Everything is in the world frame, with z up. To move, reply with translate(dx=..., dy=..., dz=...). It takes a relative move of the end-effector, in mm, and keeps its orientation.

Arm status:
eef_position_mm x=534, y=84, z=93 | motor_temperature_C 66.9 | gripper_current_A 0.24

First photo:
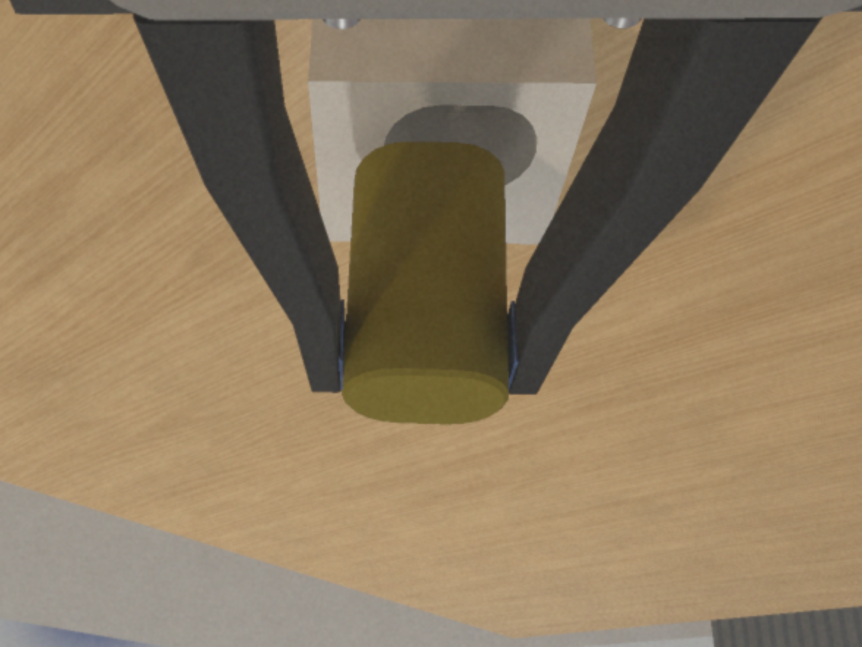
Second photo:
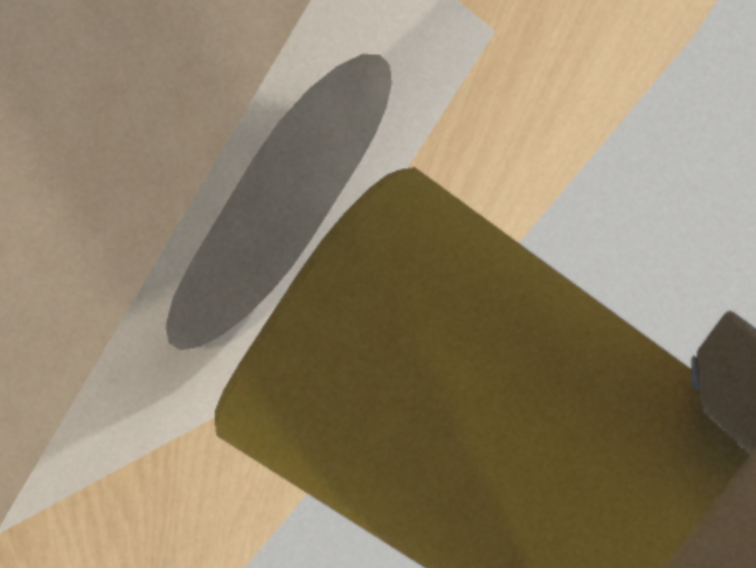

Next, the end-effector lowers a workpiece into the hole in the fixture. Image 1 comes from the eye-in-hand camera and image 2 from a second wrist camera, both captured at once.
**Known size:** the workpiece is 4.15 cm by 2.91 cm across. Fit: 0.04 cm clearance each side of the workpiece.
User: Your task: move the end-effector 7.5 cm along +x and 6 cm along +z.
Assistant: translate(dx=75, dy=0, dz=60)
